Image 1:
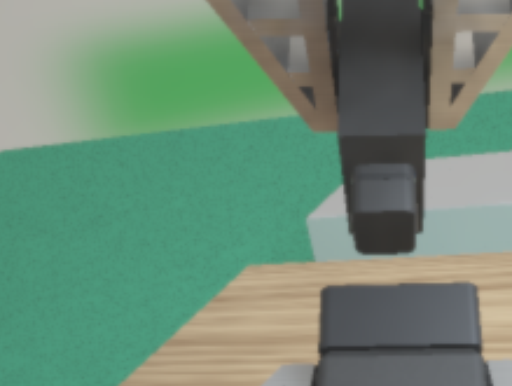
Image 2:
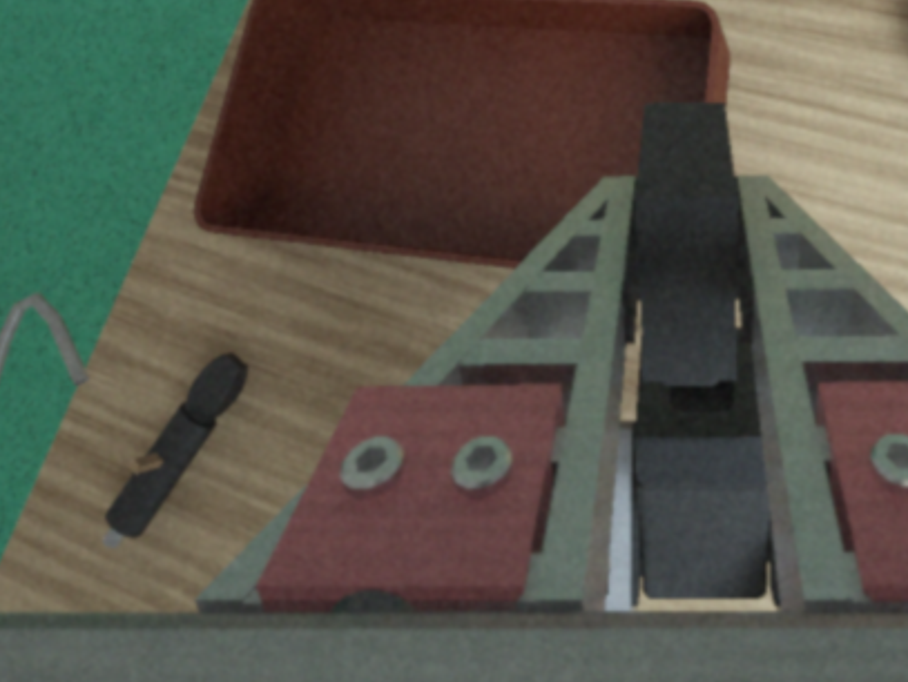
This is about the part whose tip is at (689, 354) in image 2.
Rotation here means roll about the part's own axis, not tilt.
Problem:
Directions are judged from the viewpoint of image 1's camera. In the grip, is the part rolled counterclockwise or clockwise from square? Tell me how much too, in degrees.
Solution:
0 deg
